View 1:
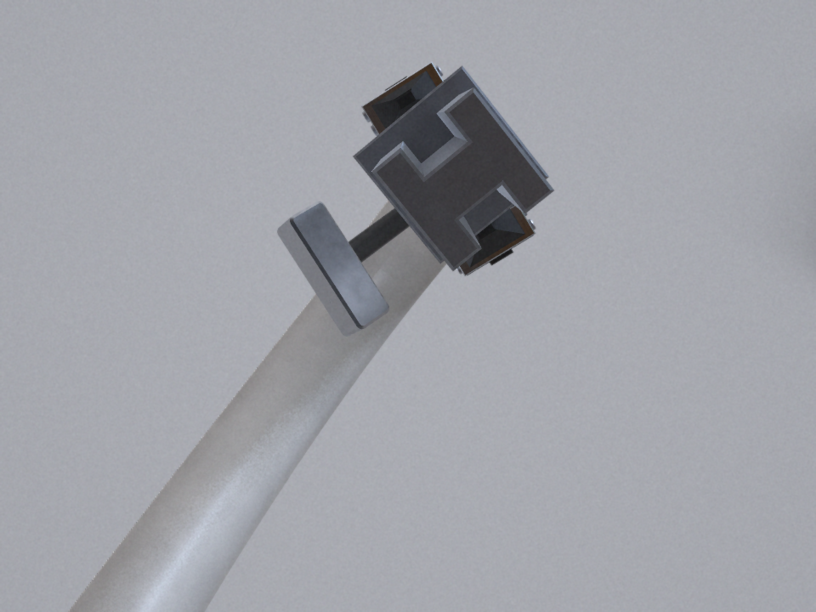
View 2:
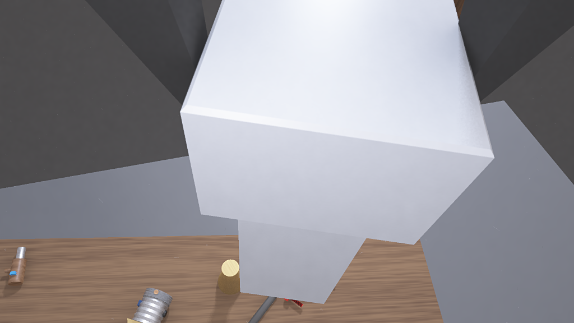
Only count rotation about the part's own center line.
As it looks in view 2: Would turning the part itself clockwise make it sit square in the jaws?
no

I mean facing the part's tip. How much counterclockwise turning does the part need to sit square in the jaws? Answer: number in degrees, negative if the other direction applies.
-7.4

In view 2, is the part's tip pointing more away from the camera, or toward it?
away

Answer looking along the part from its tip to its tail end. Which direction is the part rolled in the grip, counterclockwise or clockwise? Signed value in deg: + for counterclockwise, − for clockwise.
7.4

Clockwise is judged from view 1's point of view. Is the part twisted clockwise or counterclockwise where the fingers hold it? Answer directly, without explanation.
counterclockwise
